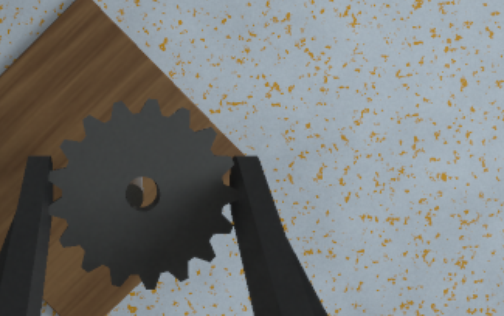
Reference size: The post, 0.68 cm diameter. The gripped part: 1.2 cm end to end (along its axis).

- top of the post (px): (130, 197)
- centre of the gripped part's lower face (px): (140, 190)
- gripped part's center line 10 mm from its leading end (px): (142, 193)
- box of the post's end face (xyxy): [116, 183, 143, 210]
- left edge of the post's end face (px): (116, 197)
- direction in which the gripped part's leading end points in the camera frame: [0.00, 0.00, 1.00]
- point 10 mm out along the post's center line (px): (129, 202)
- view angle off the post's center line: 7.4°
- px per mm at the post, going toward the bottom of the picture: 4.0
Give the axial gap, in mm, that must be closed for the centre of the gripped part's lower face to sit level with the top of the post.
Hard to tell from nearly end-on: probably 3 to 22 mm. A look from the side would settle it.
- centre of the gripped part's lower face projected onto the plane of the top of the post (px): (140, 185)
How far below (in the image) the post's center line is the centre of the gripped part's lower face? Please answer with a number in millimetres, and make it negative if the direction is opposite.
-2.9
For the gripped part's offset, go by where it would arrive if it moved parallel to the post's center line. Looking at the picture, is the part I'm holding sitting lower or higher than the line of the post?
higher
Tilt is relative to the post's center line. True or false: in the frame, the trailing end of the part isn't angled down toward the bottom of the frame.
True
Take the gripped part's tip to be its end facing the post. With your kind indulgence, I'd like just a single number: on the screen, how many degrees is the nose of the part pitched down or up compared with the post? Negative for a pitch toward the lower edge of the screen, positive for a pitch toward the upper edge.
-3.3°
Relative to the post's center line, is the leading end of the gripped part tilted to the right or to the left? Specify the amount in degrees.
1.9° left
